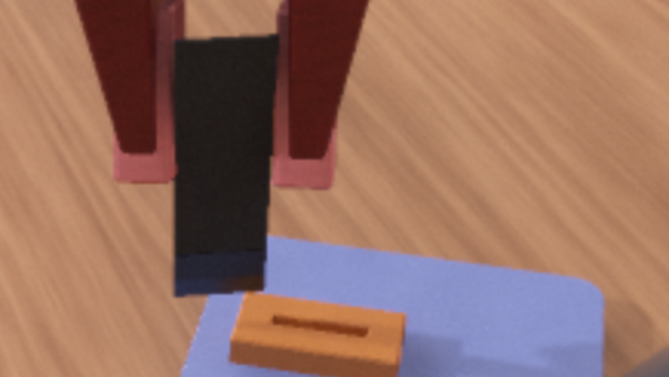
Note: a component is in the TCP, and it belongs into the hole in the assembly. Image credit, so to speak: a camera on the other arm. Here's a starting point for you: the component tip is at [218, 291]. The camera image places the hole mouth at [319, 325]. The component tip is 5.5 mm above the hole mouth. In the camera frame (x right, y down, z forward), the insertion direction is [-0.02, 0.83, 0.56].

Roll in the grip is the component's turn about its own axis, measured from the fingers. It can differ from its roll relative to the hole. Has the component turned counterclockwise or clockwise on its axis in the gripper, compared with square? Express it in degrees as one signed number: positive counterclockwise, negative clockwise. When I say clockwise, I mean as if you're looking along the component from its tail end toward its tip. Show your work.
Across its tip, its midline runs from [173, 294] to [264, 288]
Square in the fingers, that would run from [173, 288] to [264, 295]
So it's rolled about 11° counterclockwise
Answer: 11

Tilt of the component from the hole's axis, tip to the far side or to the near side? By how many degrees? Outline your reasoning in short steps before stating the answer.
If it were straight, the component would be seen about 53° from end-on
It's seen about 41° from end-on
Its tail end leans 53 - 41 = 12° to the near side, so its tip points to the far side
Answer: 12° to the far side

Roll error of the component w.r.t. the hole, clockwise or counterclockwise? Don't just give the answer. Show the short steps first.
Across its tip, its midline runs from [173, 294] to [264, 288]
Matched to the hole, that would run from [174, 283] to [263, 299]
So it's rolled about 18° counterclockwise
Answer: counterclockwise

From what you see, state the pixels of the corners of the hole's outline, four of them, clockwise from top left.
[273, 314], [368, 328], [366, 336], [270, 322]

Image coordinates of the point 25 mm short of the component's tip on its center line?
[222, 184]

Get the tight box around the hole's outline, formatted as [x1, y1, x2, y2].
[270, 314, 368, 336]

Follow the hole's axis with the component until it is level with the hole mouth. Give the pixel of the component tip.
[218, 318]

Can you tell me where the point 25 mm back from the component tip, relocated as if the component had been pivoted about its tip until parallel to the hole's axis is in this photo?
[222, 162]
